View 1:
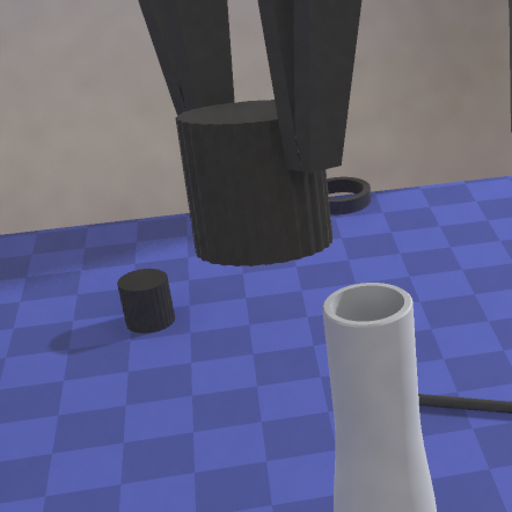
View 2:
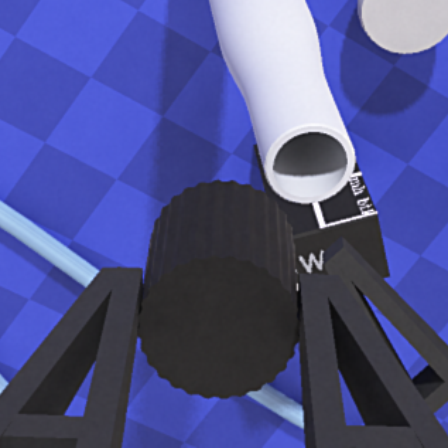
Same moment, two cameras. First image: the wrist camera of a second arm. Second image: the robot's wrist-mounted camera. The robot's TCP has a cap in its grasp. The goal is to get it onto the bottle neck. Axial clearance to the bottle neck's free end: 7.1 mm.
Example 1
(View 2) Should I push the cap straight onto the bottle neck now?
Not yet. Swing the cap's rear end 6 deg to the right and 8 deg away from the viewer, pivoting on its leading end. Shift the cap 13.5 mm to the right and 3.4 mm toward the viewer. Then guide it straight on.
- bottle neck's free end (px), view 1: x=367, y=303
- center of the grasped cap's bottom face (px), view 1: x=265, y=245
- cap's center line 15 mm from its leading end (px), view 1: x=251, y=133
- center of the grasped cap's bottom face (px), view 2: x=222, y=245
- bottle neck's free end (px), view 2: x=310, y=164
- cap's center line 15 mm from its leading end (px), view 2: x=219, y=314
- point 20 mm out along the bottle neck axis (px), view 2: x=341, y=259
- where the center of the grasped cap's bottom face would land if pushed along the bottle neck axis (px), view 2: x=216, y=212
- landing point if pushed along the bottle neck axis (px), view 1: x=271, y=292
